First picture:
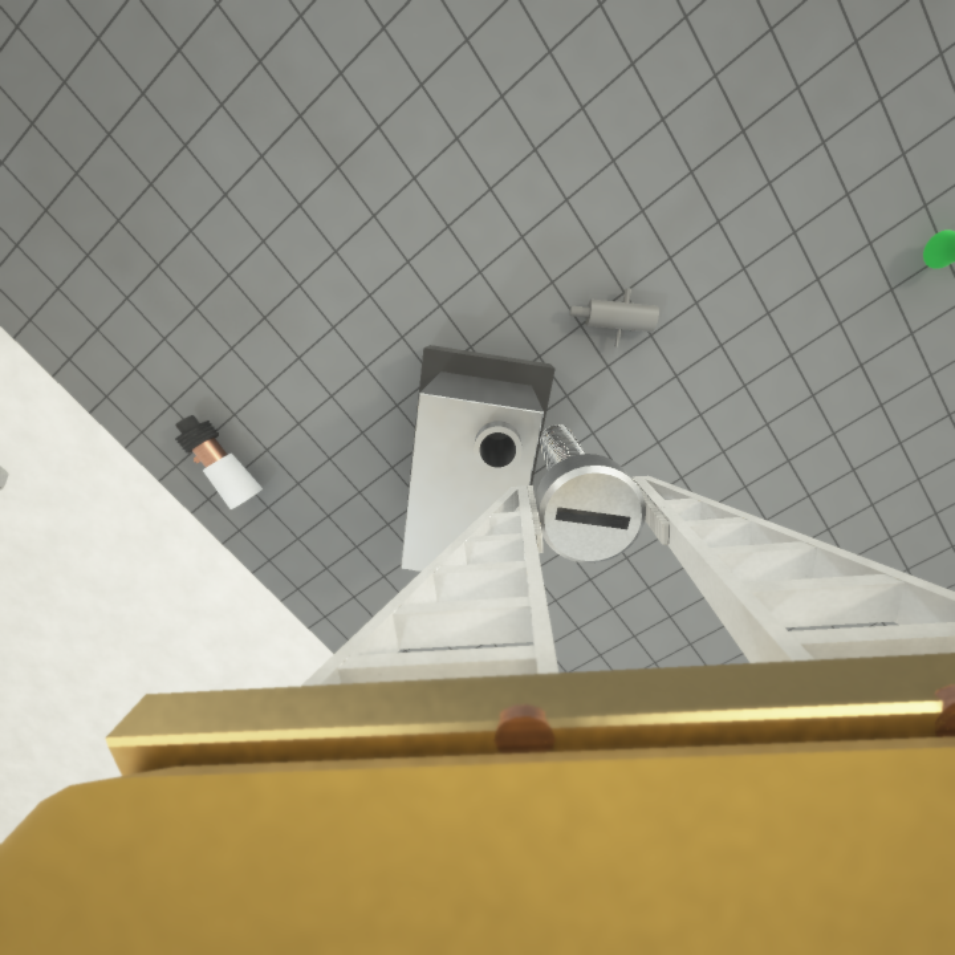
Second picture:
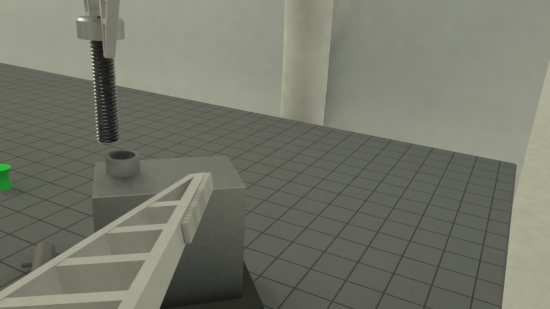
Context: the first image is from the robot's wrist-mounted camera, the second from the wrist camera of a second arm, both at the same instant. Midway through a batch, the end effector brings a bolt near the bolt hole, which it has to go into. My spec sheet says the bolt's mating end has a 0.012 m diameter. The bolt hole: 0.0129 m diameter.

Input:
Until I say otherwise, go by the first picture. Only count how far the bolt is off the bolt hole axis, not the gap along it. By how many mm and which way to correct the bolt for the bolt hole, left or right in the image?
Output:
20.6 mm left
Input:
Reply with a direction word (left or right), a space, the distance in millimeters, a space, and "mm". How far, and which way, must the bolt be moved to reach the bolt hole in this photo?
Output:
left 20.6 mm
